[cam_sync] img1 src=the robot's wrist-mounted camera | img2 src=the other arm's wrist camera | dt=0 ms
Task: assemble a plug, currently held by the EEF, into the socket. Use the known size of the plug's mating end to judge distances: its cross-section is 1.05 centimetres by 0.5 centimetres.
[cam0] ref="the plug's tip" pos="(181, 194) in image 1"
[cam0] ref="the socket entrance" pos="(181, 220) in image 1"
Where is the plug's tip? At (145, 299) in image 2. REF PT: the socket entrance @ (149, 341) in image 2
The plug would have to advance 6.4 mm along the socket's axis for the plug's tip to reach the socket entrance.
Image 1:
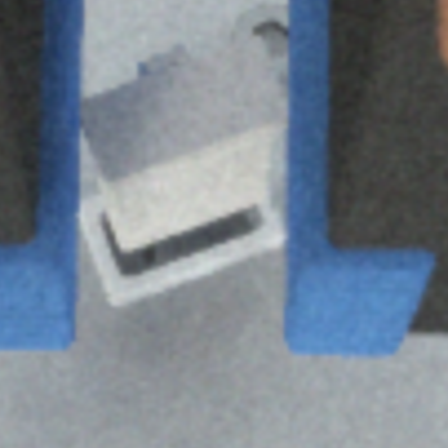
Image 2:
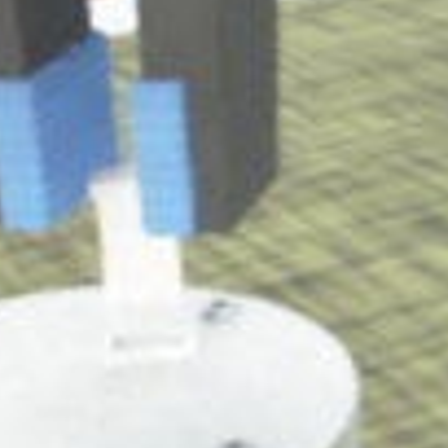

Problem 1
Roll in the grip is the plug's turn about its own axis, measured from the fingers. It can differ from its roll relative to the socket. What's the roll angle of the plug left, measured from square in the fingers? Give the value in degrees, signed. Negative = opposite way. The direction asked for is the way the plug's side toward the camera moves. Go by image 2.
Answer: -22
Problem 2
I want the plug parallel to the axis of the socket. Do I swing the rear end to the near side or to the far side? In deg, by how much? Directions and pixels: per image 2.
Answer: 0°
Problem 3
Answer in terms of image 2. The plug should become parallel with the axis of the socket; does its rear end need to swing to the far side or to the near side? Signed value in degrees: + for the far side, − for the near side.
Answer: 0
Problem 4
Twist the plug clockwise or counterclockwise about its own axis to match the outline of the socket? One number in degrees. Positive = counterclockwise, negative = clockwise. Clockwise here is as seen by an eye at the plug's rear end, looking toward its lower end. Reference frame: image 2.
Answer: 0
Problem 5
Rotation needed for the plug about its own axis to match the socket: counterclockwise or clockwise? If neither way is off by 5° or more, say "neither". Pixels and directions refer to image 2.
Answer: neither
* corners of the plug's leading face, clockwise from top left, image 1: (96, 188), (241, 134), (267, 201), (122, 254)
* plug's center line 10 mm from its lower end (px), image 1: (182, 148)
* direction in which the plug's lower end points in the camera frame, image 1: [0.03, 0.16, 0.99]
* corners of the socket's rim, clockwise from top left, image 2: (112, 337), (186, 330), (187, 345), (112, 352)
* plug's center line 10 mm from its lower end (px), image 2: (138, 229)
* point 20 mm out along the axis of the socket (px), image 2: (136, 203)
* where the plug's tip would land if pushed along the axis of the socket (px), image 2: (149, 341)
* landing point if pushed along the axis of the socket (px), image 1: (181, 220)
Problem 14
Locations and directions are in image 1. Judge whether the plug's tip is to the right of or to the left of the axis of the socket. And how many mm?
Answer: 0.0 mm
